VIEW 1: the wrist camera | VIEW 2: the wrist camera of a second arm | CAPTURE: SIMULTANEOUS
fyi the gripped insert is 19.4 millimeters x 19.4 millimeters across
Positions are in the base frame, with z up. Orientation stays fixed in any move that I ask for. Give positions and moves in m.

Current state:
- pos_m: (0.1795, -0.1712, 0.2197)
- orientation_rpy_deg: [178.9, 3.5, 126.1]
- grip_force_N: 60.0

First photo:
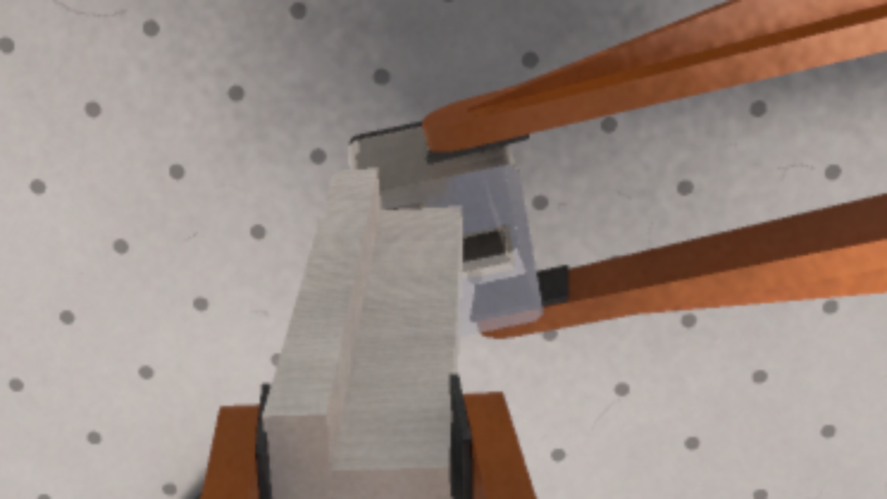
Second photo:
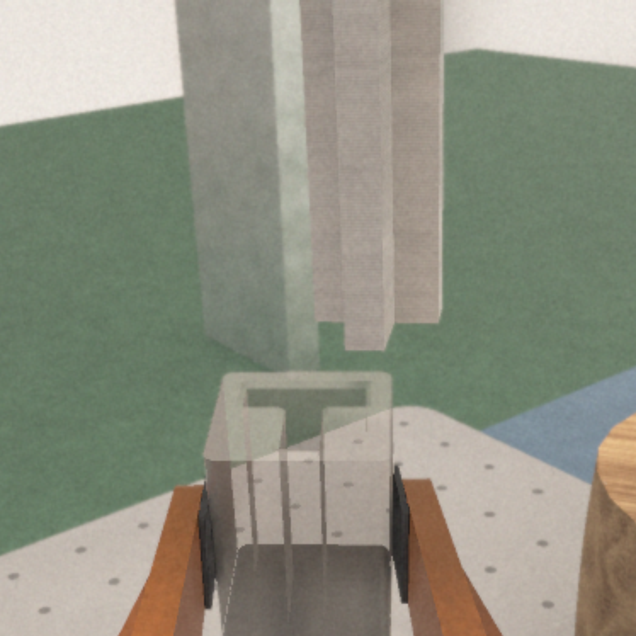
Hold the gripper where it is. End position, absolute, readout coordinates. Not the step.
(0.1795, -0.1712, 0.2197)
